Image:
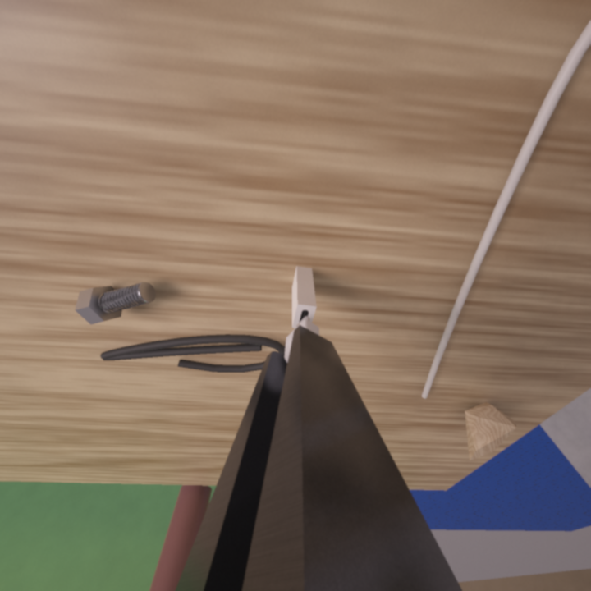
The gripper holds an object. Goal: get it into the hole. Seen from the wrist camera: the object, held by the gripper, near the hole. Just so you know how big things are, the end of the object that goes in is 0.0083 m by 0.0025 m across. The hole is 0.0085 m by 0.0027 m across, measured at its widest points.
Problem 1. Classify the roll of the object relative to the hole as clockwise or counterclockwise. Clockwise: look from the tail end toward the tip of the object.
clockwise
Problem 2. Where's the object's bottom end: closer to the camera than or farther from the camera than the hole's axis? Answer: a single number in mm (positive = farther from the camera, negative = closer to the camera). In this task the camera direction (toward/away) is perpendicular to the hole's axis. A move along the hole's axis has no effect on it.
0.0
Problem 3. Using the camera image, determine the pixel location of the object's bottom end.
[302, 322]
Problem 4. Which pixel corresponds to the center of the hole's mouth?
[303, 317]
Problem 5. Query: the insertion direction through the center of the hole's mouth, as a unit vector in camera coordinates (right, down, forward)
[-0.01, -0.59, 0.81]
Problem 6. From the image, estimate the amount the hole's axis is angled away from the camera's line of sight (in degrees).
42
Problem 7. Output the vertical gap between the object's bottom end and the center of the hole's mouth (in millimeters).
3.2
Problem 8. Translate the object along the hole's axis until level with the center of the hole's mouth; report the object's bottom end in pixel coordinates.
[302, 317]
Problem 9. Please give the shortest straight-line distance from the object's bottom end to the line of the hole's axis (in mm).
0.6
